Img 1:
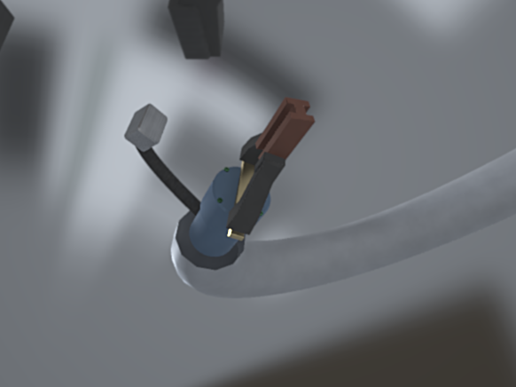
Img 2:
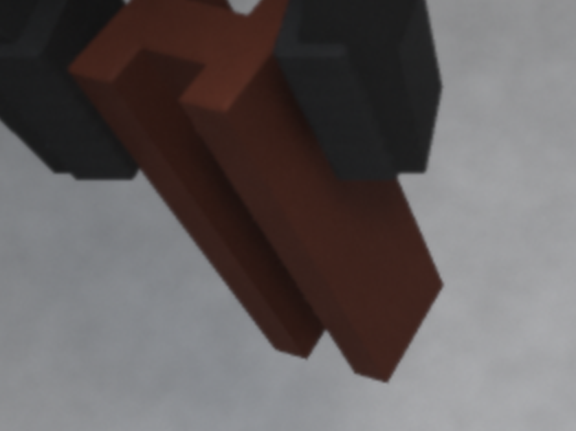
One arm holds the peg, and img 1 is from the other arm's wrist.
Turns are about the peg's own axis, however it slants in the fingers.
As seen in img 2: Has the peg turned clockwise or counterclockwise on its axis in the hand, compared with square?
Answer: Clockwise

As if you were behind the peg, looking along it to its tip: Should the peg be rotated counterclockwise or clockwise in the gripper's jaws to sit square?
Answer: Counterclockwise
